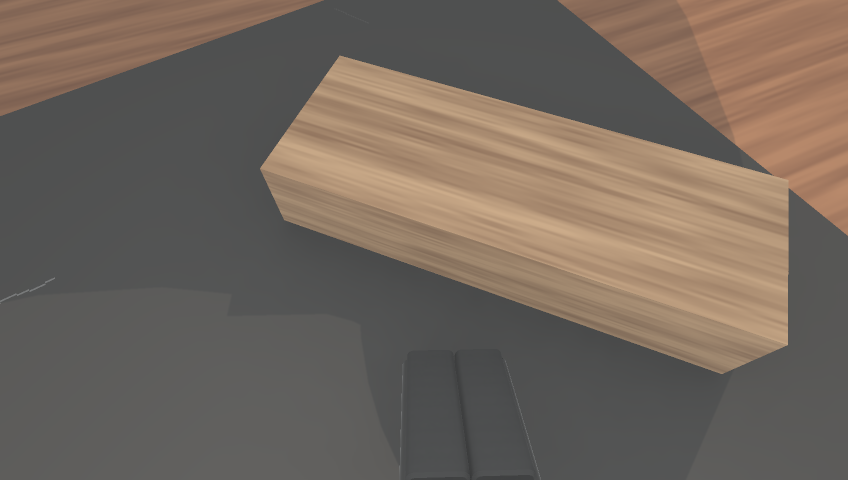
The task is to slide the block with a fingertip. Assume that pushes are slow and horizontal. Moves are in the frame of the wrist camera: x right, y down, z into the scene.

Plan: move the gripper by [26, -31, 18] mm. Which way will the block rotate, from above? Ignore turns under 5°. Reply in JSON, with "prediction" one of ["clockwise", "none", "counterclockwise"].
{"prediction": "counterclockwise"}
